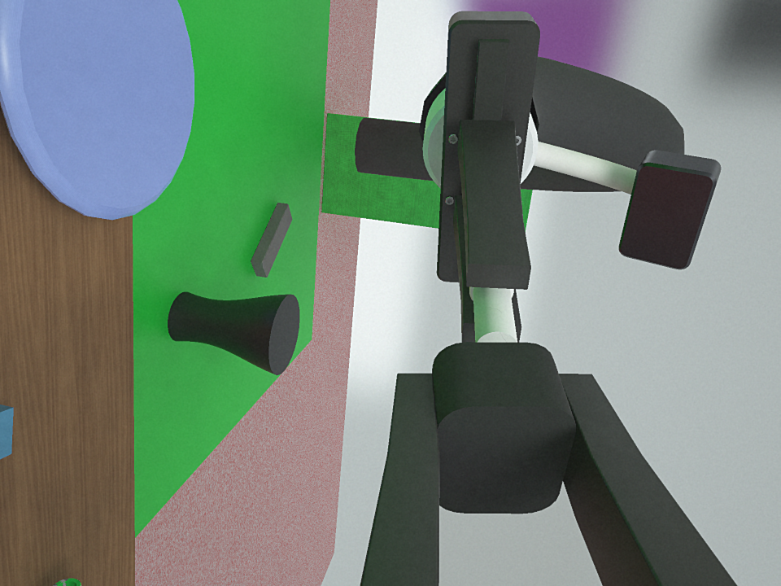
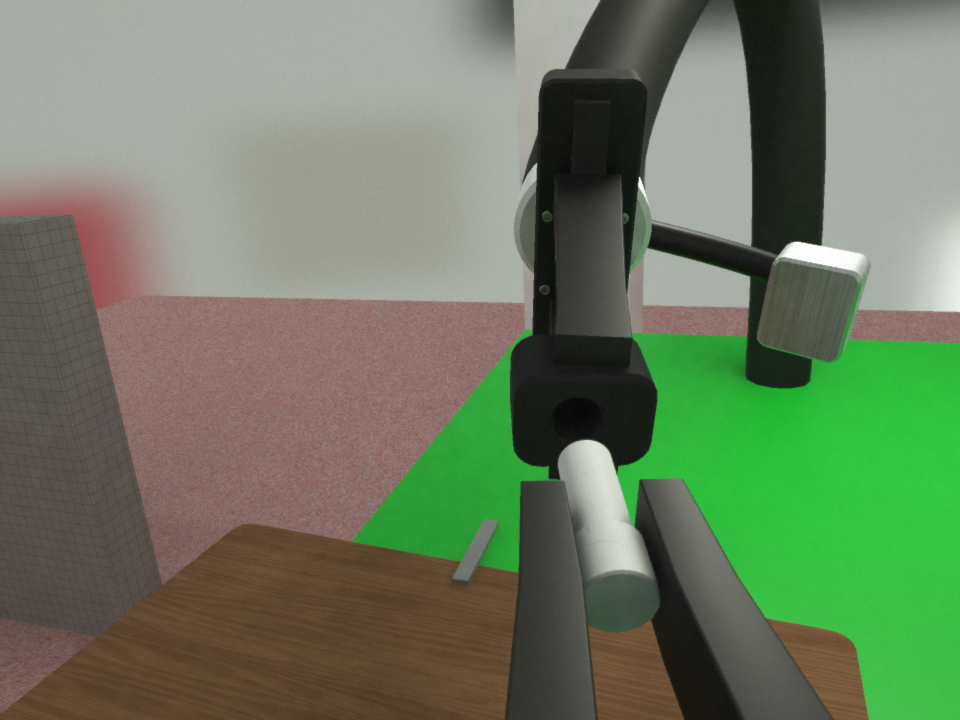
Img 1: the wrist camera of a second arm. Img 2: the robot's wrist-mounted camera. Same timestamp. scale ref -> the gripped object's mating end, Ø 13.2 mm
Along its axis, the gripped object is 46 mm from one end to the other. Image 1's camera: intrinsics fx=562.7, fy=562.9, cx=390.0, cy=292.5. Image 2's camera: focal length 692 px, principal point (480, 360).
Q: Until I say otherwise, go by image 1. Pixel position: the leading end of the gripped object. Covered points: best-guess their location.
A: (496, 348)

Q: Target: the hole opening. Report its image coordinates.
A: (491, 399)

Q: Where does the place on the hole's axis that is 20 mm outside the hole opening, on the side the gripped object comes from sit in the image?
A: (483, 352)

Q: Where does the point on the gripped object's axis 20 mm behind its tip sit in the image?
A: (493, 310)

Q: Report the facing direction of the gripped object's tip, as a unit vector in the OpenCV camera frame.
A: [-0.09, 0.57, -0.82]

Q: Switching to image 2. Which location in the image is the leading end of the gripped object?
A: (584, 462)

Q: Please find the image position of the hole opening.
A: (577, 421)

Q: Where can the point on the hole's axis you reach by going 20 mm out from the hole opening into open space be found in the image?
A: (587, 468)

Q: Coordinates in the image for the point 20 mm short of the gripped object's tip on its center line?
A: (597, 514)

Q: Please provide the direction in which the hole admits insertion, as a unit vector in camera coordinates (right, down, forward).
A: [0.00, -0.51, 0.86]

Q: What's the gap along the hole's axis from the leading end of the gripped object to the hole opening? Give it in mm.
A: 23.7 mm

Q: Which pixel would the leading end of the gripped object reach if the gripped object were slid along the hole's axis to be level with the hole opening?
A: (573, 407)

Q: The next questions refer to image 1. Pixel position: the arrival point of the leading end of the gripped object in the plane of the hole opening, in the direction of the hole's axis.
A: (508, 402)

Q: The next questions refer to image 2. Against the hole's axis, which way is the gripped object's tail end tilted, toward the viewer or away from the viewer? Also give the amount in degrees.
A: 4.5° toward

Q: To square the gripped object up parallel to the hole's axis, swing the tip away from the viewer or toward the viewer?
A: toward

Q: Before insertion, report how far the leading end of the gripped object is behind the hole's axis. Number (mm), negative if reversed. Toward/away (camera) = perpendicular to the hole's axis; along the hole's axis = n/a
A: -5.1

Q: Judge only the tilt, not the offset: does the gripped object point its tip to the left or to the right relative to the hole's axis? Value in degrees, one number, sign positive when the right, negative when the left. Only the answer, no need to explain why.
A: -1.3

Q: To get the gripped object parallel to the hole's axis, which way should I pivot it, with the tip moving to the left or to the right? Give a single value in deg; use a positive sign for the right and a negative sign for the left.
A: 1.3
